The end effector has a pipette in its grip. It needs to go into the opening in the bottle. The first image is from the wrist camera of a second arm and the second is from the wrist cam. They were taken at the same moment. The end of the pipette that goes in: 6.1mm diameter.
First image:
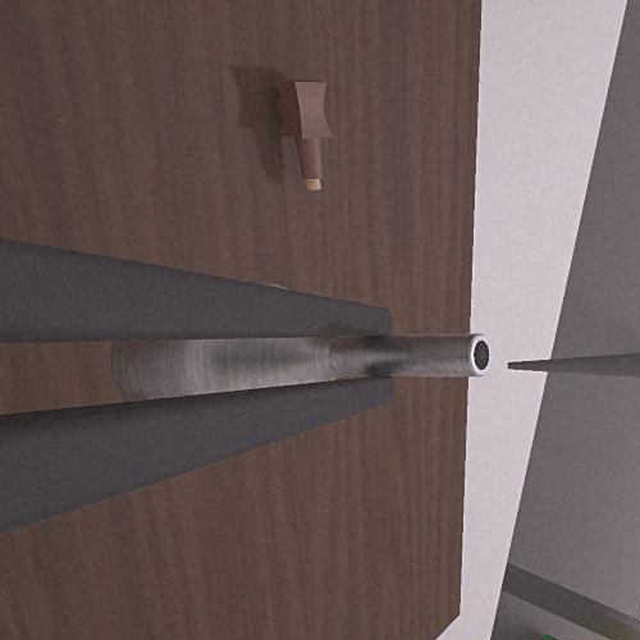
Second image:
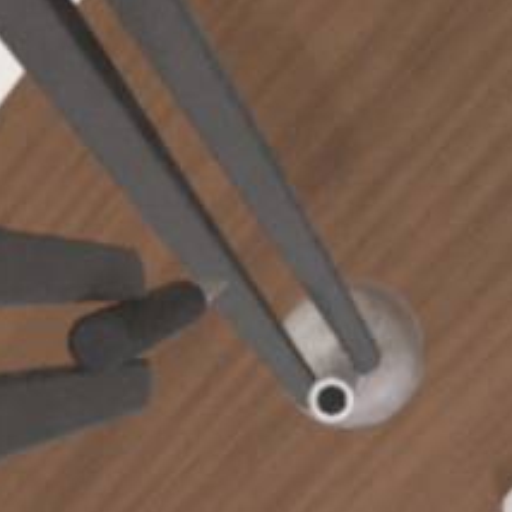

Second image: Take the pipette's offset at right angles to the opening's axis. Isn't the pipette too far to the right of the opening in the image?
No
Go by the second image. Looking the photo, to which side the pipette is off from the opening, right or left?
Left
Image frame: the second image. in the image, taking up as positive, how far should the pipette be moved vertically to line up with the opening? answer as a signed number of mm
-29.7 mm
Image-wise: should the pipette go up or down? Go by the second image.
Down
